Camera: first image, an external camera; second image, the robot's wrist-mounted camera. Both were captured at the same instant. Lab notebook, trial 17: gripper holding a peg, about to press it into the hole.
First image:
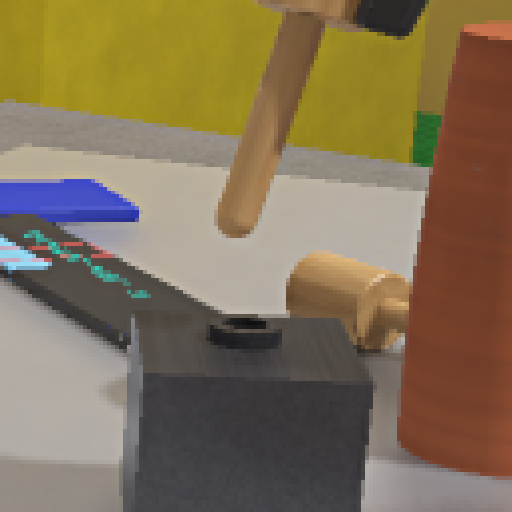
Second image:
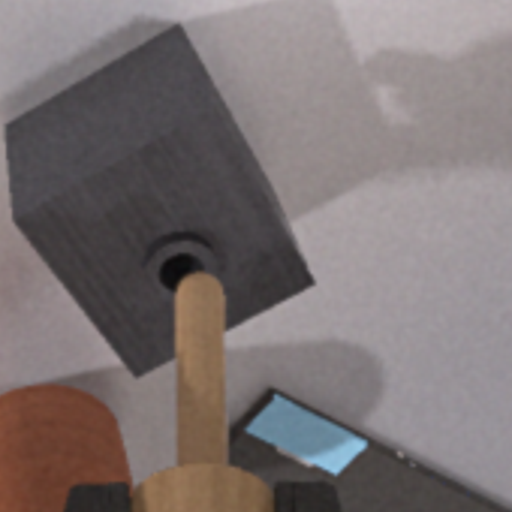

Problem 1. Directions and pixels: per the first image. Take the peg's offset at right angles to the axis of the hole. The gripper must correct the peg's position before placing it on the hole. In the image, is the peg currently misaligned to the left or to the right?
To the left
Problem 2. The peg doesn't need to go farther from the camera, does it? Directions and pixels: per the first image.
Yes, it does.
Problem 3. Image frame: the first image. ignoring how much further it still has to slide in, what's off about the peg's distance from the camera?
it's too close
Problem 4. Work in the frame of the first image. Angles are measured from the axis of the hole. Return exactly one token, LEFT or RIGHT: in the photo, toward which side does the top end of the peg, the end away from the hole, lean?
RIGHT
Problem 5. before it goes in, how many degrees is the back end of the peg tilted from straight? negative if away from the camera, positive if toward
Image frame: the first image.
-10°
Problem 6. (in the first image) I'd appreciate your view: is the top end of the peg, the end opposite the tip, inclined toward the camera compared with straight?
No
